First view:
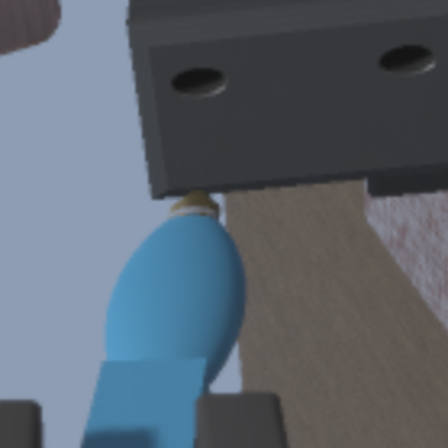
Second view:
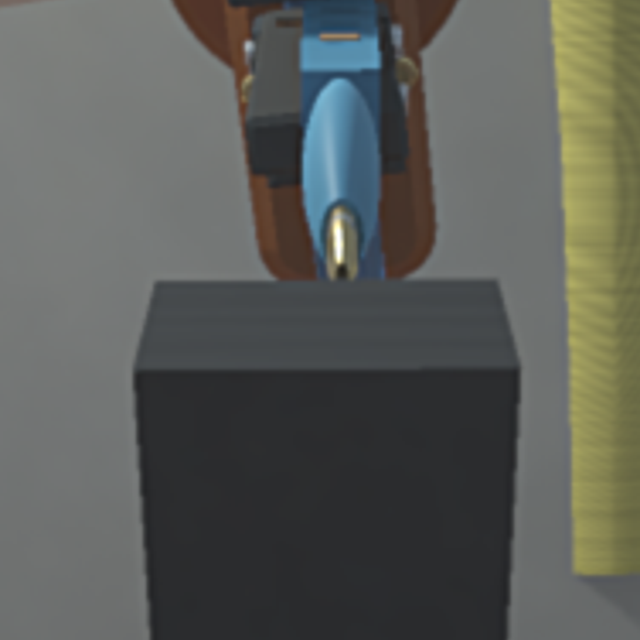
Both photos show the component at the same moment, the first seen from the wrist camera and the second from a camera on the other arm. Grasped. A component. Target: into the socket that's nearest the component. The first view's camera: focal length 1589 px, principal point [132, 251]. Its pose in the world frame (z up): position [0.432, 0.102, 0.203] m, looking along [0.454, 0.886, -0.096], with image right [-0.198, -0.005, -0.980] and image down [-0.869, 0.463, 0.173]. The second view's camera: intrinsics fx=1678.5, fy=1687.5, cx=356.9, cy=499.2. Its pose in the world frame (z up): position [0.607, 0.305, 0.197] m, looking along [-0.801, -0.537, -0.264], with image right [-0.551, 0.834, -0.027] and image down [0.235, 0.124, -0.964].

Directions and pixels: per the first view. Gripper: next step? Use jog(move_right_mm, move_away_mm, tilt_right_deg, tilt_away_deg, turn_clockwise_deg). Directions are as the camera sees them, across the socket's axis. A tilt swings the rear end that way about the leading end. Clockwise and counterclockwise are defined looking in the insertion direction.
jog(-0.1, -5.0, 5, -1, -1)

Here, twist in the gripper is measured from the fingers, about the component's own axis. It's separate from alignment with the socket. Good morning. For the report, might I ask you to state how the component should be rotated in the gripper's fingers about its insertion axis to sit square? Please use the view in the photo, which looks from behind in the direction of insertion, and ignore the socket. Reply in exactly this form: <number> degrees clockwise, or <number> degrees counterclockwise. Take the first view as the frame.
6 degrees clockwise

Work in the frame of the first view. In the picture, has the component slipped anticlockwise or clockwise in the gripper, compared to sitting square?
anticlockwise
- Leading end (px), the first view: [198, 195]
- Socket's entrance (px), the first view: [199, 82]
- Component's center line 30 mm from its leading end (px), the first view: [164, 367]
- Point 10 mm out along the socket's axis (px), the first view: [198, 122]
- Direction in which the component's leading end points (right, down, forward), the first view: [0.13, -0.50, 0.86]
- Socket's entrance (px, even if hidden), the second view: [268, 371]
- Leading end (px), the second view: [342, 275]
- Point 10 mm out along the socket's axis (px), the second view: [272, 314]
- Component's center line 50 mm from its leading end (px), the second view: [340, 59]
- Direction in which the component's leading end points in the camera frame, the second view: [0.01, 0.53, -0.85]
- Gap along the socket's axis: 16.2 mm
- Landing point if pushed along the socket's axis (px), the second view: [345, 363]
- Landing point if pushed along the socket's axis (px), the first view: [199, 125]
